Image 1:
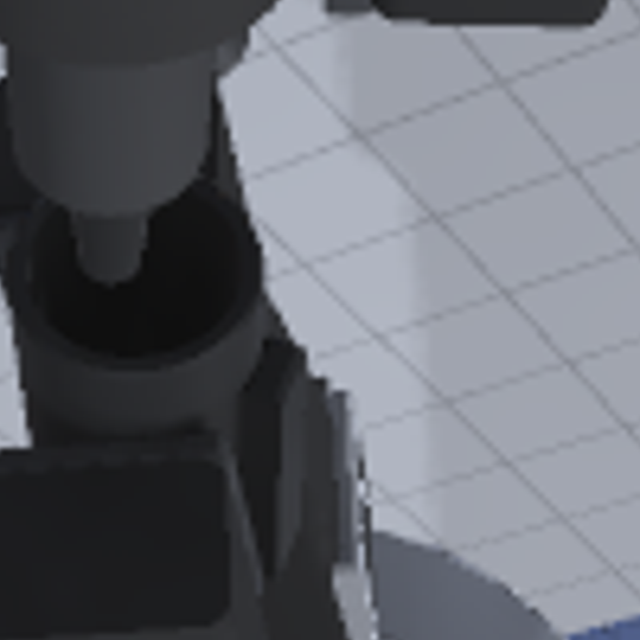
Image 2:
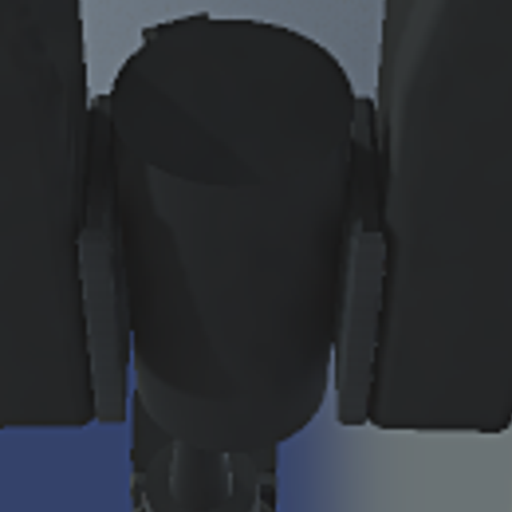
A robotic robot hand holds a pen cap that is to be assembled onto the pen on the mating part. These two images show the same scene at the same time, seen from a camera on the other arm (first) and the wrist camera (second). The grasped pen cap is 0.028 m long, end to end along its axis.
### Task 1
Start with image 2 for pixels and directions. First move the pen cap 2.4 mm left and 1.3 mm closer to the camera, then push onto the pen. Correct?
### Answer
No. Tilt the pen cap's tail end 3° closer to the camera, pivoting on its leading end. Then make that move, and slide it straight on.
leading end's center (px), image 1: x=134, y=265
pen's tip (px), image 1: x=110, y=258
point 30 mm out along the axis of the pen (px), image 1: x=110, y=531
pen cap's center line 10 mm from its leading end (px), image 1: x=141, y=364
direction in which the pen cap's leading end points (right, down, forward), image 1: [-0.05, -0.40, -0.91]
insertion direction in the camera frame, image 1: [0.00, -0.40, -0.92]
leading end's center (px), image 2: x=231, y=374
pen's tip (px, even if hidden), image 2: x=199, y=419
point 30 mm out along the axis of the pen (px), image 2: x=190, y=160
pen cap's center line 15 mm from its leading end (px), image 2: x=232, y=243
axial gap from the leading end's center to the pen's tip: 4.2 mm
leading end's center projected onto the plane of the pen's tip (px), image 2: x=231, y=404
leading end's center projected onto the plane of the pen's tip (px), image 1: x=135, y=219
